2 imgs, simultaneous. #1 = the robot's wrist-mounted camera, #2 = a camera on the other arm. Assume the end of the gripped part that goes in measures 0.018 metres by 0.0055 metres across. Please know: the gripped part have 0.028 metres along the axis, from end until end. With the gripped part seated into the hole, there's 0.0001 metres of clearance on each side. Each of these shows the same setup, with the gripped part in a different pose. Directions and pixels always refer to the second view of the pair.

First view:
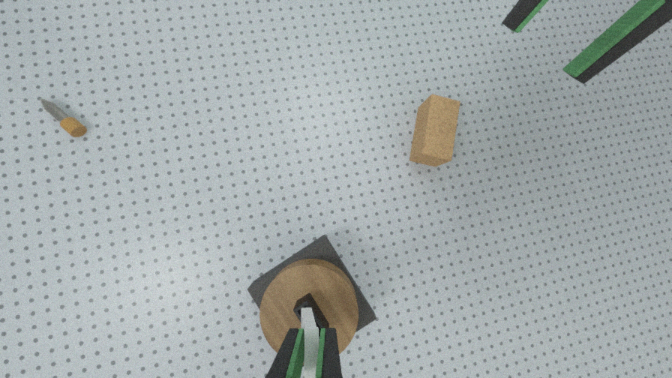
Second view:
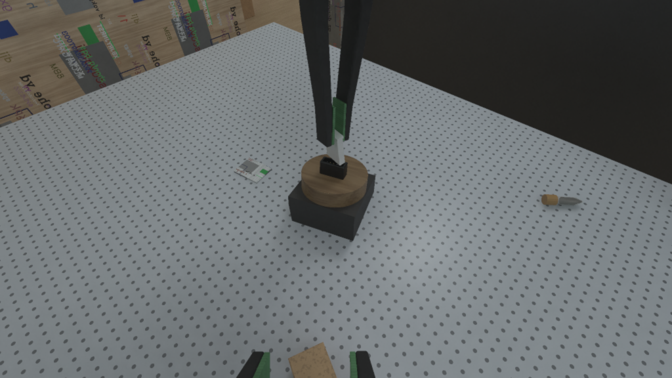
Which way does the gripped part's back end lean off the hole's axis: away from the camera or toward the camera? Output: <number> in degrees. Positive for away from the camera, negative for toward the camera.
-9
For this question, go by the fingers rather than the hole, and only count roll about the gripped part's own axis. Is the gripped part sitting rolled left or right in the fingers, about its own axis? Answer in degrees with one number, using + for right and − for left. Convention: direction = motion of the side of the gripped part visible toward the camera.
0
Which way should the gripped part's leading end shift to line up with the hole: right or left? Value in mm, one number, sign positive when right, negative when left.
-1.6
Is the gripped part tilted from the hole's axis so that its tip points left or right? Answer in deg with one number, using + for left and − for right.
-7
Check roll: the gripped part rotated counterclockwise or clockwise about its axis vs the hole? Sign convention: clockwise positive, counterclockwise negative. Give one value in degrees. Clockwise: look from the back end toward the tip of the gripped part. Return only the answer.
+32
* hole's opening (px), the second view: [333, 161]
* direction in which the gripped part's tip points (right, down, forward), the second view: [0.08, 0.66, 0.75]

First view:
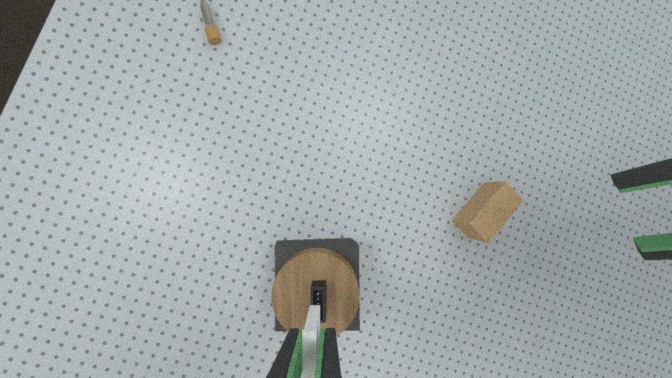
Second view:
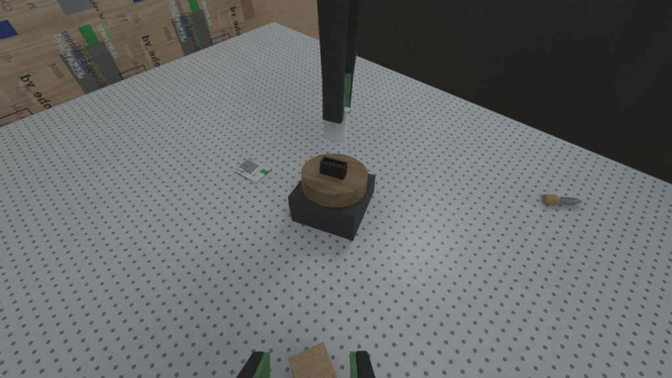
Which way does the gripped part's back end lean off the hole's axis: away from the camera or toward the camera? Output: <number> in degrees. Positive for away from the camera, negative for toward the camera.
0
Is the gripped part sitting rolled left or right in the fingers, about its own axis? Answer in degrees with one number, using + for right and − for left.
0
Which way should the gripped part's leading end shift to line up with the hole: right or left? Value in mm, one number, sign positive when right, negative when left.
0.0
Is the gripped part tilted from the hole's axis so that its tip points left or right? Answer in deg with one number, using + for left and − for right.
0
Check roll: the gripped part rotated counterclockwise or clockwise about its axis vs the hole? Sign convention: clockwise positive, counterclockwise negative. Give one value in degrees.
0
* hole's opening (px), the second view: [333, 161]
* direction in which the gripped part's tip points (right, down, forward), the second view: [-0.05, 0.77, 0.63]

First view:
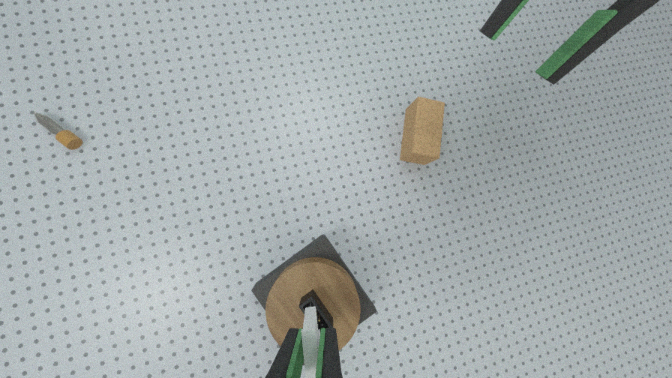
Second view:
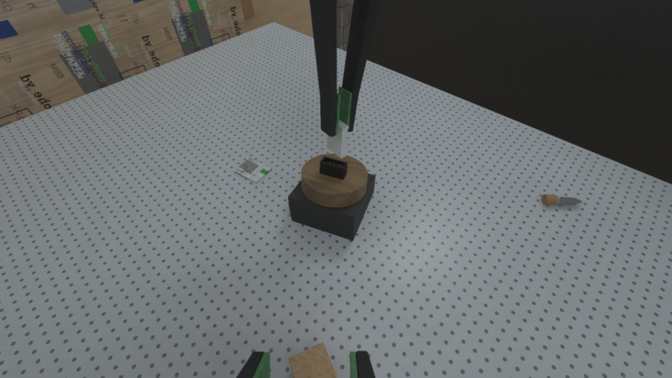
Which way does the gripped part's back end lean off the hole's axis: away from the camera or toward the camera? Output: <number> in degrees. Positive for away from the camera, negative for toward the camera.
-3
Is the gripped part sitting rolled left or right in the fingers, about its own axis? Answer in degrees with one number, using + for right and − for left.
+6
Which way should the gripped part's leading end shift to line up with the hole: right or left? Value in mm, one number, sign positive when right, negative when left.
-1.7
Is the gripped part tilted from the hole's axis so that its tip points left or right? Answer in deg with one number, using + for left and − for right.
-1
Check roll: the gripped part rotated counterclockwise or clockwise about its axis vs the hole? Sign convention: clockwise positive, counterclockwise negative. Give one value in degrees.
+29
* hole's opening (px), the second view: [333, 161]
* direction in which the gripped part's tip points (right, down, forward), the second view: [-0.03, 0.75, 0.66]

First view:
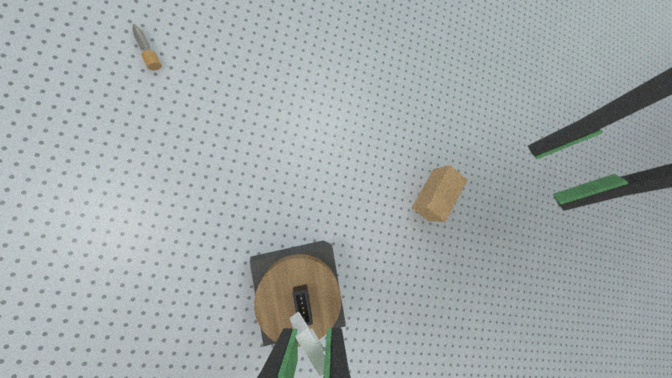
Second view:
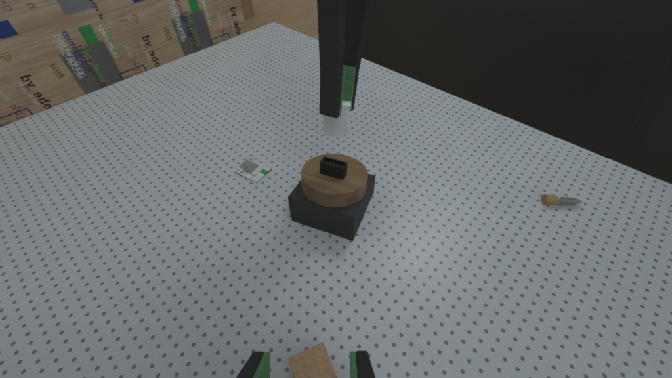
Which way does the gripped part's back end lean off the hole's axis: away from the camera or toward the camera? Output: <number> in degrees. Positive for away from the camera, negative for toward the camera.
-10
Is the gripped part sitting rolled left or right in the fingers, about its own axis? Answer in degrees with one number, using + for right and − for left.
+33
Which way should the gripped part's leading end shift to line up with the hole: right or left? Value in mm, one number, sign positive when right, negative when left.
0.0
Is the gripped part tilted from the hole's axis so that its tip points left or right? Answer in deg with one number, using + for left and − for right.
+1
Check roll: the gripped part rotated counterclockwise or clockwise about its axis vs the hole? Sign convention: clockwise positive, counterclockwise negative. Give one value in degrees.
-22
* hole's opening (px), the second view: [333, 161]
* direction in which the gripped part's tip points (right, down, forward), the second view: [-0.06, 0.65, 0.76]
